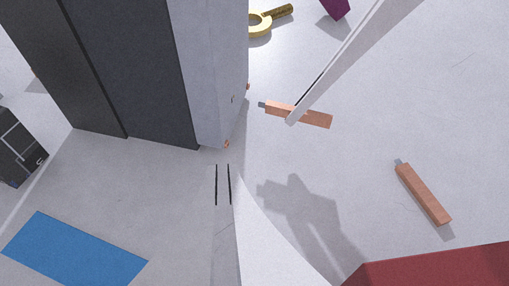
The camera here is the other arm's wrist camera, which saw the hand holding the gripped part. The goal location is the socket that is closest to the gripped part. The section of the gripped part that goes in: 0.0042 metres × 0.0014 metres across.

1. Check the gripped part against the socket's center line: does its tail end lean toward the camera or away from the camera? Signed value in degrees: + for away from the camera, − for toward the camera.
-4

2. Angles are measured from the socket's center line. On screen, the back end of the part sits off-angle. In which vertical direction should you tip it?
Up

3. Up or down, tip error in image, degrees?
Up 3°

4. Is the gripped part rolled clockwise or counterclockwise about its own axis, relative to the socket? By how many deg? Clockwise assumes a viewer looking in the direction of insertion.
Hard to tell from this view: probably between 54° clockwise and 17° counterclockwise. A closer look or another angle would help.

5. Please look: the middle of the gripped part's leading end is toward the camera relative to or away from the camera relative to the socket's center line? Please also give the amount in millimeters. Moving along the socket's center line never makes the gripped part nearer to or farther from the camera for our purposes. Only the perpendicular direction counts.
Hard to tell from this view: somewhere between 1.0 mm toward and 12.0 mm away. I'd look again from closer, or from another side.

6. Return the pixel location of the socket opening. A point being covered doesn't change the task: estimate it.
(231, 100)

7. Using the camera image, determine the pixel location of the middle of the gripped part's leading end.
(258, 104)

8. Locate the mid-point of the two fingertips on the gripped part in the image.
(288, 120)

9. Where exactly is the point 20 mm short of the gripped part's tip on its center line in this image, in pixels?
(288, 111)

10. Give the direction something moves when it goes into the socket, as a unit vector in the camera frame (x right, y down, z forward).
[-0.97, -0.20, 0.13]

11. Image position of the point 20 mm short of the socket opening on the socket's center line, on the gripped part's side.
(262, 106)

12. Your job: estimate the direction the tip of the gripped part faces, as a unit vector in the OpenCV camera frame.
[-0.95, -0.26, 0.18]

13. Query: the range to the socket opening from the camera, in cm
20.0 cm

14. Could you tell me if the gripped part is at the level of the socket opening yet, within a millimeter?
no

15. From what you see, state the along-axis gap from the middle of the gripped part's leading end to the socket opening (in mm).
16.1 mm

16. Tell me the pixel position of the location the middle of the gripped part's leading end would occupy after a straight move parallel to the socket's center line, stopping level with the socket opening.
(233, 99)
